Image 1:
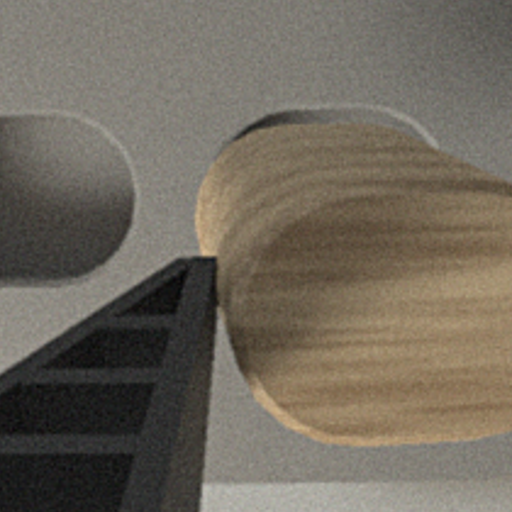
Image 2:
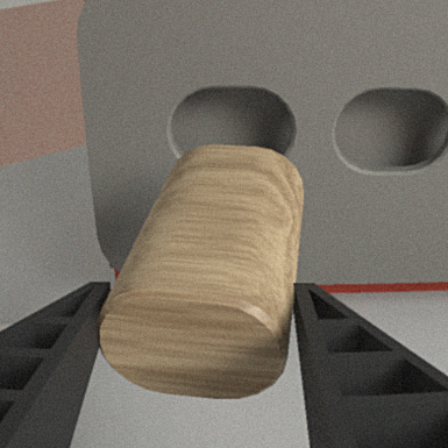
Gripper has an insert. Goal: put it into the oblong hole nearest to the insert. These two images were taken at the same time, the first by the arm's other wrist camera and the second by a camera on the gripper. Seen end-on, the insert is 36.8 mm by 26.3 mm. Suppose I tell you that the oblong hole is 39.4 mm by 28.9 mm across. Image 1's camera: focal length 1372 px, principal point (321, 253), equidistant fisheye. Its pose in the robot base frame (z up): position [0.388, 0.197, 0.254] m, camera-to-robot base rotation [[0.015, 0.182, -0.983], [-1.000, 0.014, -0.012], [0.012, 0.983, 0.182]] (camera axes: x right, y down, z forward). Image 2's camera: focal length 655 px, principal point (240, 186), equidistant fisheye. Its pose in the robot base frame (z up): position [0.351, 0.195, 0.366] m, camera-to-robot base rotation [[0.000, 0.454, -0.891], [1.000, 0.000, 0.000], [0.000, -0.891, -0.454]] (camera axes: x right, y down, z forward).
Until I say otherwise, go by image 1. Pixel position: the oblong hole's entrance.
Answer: (329, 194)
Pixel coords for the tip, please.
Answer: (323, 214)
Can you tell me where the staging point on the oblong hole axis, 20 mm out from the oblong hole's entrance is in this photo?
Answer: (332, 212)
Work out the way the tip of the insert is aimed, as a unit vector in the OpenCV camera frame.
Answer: [-0.14, -0.18, 0.97]
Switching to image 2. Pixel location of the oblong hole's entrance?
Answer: (231, 131)
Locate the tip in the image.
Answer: (235, 188)
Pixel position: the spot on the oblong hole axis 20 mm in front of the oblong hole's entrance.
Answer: (230, 157)
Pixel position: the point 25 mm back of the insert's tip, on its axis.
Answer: (221, 236)
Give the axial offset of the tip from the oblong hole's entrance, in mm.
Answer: 35.4
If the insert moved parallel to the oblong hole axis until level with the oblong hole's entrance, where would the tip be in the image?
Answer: (236, 137)
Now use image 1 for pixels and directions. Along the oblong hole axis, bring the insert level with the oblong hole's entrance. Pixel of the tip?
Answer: (319, 182)
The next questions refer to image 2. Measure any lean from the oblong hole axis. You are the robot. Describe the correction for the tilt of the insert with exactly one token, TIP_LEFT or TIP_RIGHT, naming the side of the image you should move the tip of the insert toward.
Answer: TIP_LEFT
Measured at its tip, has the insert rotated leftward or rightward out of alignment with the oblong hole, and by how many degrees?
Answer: Rightward, 7°
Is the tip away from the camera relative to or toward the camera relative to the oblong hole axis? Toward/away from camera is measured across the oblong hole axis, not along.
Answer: Away
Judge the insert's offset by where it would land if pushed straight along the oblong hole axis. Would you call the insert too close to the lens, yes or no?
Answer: No
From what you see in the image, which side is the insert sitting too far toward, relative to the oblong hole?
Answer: The right
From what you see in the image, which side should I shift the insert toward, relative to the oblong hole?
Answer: The left
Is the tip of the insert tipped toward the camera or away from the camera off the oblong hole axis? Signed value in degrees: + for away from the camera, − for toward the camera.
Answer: 0
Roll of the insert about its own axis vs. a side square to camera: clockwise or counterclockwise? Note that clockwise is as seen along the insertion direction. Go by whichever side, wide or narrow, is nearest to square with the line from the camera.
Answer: Counterclockwise
